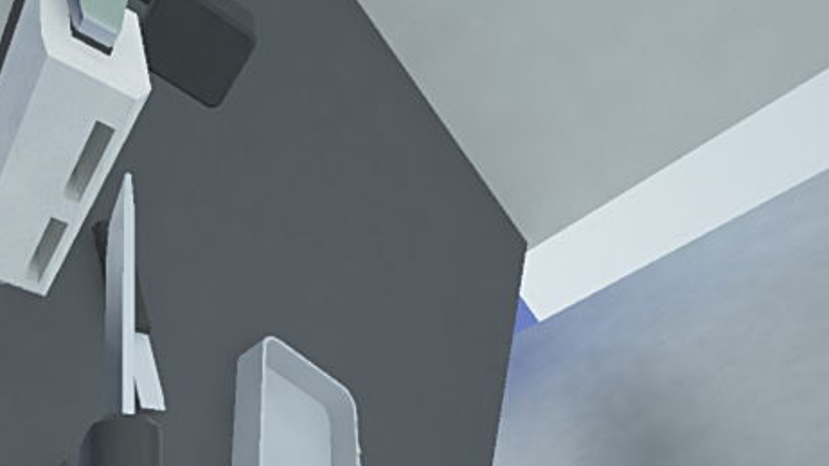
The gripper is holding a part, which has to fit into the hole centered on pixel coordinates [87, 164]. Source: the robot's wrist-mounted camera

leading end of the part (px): (119, 200)
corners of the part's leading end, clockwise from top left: (125, 173), (130, 174), (113, 224), (109, 224)
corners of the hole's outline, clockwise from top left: (96, 120), (115, 129), (78, 204), (60, 196)
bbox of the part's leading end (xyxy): [109, 173, 130, 224]
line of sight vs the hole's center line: 31.1 deg
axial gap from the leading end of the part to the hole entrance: 28.2 mm
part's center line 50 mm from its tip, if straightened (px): (141, 381)
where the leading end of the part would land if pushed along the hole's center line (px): (110, 126)
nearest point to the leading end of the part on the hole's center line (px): (93, 238)

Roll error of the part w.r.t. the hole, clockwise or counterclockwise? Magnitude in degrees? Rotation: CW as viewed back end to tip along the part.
counterclockwise, 15.5 deg

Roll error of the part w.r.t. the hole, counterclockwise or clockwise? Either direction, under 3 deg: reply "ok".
counterclockwise

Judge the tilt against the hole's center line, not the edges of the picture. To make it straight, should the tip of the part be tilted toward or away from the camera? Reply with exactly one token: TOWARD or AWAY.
AWAY

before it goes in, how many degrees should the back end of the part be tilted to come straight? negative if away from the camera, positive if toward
+20.2°

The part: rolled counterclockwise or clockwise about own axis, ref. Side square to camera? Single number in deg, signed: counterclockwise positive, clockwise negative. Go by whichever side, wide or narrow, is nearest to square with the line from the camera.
-11.5

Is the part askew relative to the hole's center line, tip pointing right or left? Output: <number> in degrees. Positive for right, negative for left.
5.6

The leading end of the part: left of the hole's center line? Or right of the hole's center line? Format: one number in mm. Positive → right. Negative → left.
6.3

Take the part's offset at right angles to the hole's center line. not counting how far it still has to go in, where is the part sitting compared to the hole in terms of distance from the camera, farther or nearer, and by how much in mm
nearer, 8.6 mm
